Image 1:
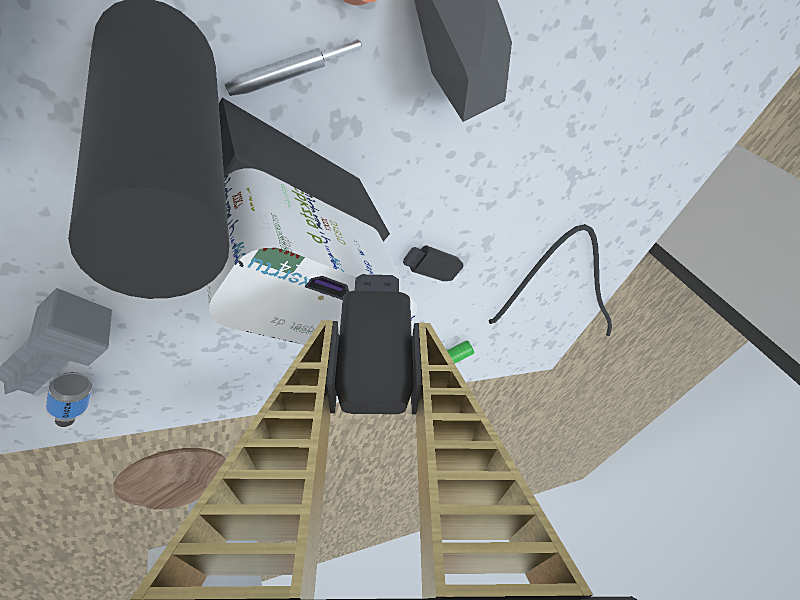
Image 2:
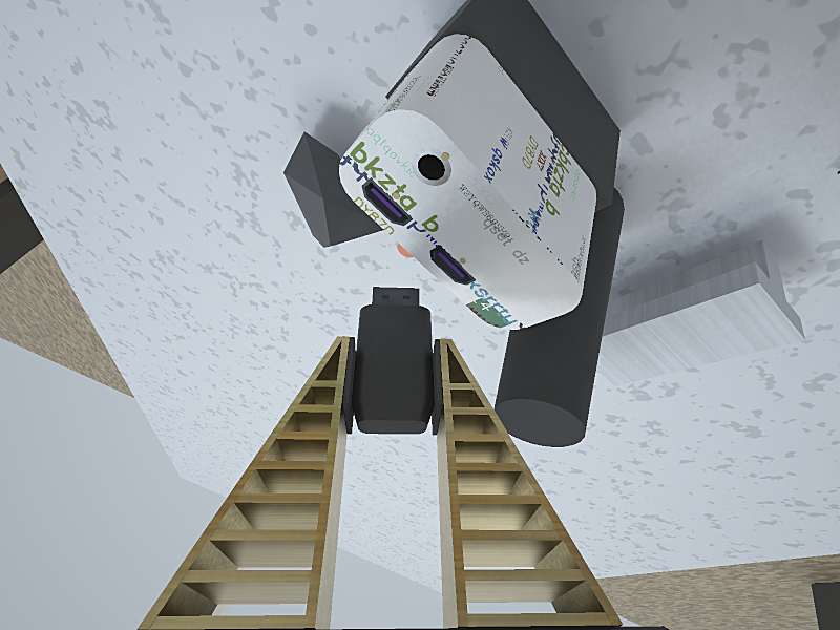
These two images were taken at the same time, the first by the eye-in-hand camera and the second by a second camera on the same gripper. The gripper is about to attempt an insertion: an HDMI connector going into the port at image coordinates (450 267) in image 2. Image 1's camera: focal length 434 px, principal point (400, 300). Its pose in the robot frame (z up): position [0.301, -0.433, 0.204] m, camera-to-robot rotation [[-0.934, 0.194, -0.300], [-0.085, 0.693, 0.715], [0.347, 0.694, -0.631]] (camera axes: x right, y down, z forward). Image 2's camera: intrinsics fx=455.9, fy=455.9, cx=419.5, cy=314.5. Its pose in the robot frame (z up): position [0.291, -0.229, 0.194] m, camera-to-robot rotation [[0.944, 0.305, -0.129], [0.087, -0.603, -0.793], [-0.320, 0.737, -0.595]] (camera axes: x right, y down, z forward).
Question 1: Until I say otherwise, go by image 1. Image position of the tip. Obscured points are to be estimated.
(377, 278)
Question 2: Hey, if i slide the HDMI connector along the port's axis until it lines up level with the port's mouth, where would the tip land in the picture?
(369, 261)
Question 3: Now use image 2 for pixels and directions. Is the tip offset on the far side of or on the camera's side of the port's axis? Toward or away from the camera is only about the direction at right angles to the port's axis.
far side
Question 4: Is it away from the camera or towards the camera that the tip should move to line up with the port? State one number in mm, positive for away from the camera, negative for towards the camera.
-10.9
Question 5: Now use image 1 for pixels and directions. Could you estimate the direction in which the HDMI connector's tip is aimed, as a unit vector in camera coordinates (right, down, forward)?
[-0.01, -0.76, 0.65]
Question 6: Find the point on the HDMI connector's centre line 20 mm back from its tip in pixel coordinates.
(375, 328)
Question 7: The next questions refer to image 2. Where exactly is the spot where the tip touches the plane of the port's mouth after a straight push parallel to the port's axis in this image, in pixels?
(405, 272)
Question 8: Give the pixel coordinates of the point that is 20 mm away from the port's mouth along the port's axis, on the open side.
(430, 316)
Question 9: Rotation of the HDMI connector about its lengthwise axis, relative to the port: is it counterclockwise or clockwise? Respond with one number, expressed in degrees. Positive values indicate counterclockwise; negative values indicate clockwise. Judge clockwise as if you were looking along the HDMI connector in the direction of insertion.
39.1
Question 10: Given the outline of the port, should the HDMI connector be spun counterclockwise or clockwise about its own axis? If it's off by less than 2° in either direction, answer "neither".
clockwise
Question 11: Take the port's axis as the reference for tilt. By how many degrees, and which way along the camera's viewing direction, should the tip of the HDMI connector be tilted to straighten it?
7.4° toward the camera
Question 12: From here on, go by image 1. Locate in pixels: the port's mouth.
(329, 287)
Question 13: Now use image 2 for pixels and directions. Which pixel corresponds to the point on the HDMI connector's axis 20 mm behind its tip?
(394, 344)
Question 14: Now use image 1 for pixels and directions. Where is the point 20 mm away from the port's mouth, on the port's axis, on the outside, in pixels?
(345, 330)
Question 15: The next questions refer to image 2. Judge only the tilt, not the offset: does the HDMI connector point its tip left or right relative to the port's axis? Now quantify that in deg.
18.1° left
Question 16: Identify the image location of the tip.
(396, 291)
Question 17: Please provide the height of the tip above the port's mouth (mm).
8.7
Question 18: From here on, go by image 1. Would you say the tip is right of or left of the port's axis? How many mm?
15.6 mm right
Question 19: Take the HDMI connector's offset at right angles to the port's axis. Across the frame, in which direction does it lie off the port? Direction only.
right
